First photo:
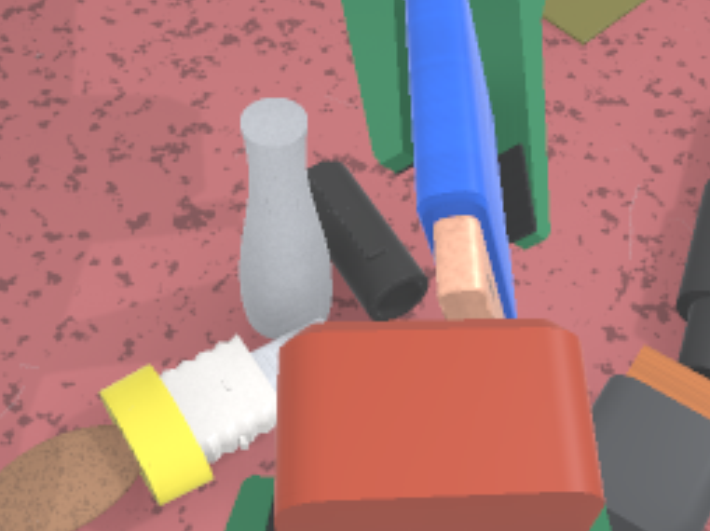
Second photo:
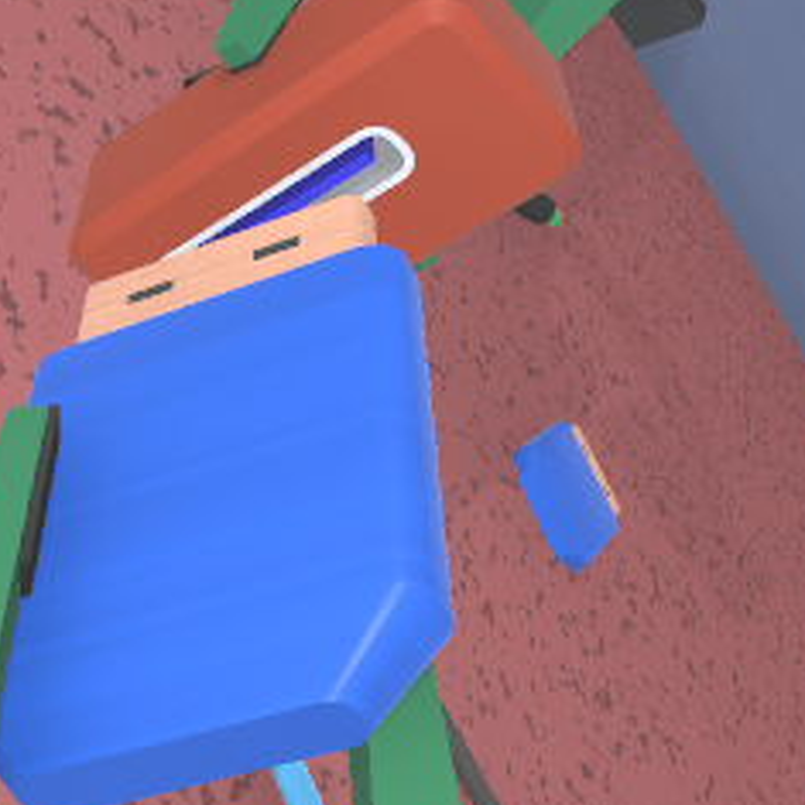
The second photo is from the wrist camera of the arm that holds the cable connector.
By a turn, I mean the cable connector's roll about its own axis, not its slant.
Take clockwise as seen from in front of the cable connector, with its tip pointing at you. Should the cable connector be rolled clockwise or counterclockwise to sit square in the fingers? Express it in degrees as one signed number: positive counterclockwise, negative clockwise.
+30
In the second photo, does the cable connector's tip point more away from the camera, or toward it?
away
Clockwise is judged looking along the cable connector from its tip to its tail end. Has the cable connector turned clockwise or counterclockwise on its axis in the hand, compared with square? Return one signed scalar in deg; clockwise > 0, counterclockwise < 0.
+30
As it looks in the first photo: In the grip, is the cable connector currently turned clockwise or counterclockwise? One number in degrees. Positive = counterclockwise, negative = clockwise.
-30
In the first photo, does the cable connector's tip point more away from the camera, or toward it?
toward
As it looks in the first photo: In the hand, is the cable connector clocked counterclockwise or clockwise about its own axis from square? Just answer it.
clockwise
